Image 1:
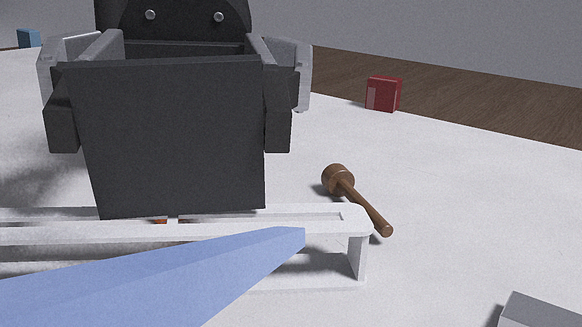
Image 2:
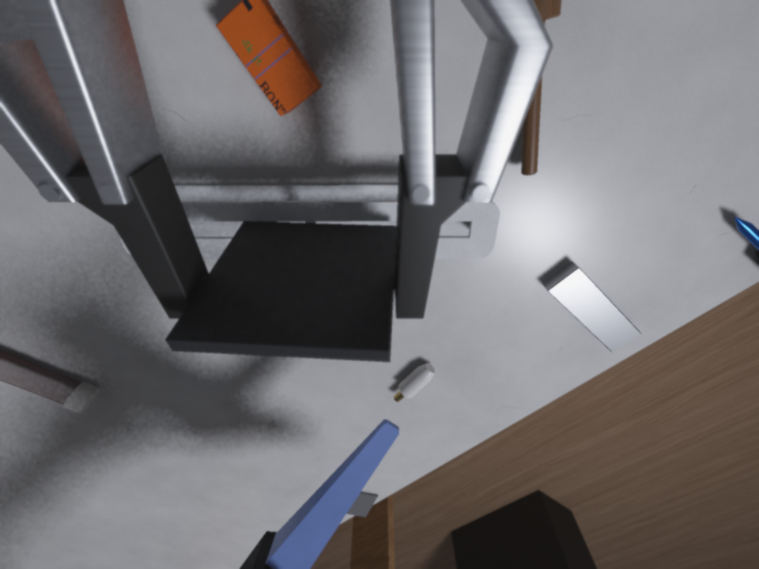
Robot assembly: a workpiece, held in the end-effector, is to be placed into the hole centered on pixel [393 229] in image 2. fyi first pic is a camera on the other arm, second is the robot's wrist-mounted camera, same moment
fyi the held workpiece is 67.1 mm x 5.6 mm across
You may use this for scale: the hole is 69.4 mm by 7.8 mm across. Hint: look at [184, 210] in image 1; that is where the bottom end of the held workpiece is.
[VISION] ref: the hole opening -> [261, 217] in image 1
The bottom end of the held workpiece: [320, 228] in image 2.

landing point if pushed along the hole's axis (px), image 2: [321, 225]
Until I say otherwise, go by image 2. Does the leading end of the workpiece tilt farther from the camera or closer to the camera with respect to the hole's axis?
closer
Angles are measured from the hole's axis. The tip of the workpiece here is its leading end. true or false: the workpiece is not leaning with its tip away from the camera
true
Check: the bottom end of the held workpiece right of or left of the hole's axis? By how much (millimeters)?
left, 31.8 mm
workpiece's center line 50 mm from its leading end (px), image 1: [170, 102]
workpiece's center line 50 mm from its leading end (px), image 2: [291, 311]
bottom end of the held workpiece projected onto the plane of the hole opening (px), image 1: [184, 216]
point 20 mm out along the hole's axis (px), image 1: [262, 173]
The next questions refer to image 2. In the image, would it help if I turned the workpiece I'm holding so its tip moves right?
No
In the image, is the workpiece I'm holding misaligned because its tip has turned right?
Yes
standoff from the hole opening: 2.8 mm
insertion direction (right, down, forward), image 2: [0.00, -0.52, 0.86]
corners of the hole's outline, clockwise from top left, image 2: [314, 221], [471, 221], [469, 237], [316, 238]
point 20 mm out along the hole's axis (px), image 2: [394, 249]
